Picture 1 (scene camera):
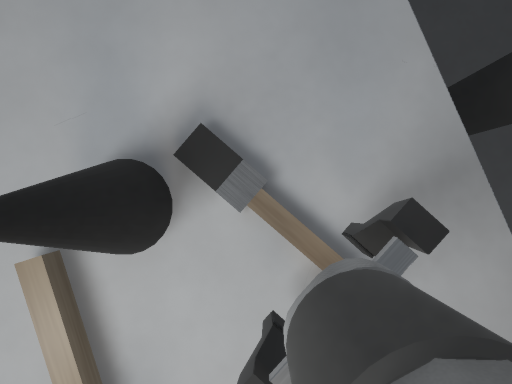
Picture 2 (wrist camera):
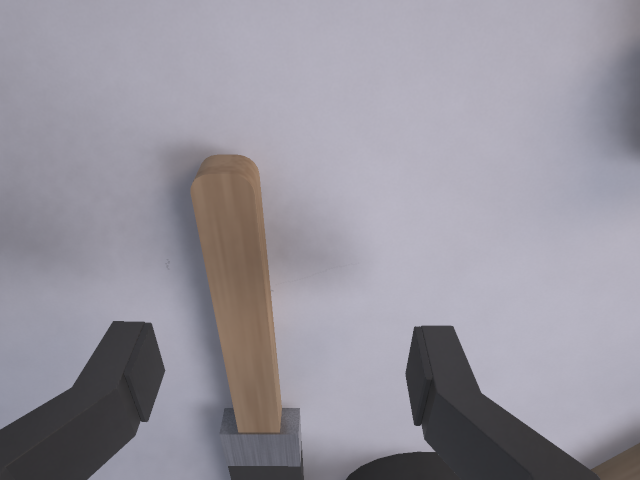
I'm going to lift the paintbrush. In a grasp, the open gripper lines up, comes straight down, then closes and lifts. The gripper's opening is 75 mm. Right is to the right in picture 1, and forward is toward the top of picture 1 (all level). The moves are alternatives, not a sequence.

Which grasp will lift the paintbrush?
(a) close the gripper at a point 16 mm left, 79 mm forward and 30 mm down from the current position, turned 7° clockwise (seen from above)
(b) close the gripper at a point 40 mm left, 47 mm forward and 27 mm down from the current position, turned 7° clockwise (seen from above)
(b)

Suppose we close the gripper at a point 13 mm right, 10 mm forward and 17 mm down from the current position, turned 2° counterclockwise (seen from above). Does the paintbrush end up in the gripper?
No.

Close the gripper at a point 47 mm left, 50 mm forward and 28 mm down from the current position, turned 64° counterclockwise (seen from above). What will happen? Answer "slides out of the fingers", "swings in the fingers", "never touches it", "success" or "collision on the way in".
collision on the way in

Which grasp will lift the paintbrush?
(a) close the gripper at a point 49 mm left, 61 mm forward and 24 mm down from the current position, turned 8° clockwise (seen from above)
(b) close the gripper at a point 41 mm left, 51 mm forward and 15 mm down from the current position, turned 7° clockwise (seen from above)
(a)

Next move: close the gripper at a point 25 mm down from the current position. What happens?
It's held firmly, and lifts cleanly.

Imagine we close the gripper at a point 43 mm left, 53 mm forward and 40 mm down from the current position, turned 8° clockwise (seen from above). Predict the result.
A finger hits the table on the way in.

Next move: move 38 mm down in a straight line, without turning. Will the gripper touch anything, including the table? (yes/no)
yes

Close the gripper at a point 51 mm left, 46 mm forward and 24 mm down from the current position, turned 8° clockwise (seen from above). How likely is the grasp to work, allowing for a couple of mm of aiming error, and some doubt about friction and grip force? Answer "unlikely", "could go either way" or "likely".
likely

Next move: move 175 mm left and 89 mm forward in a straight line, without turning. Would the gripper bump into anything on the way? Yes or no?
Yes

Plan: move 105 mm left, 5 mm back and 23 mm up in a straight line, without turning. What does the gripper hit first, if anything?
Nothing
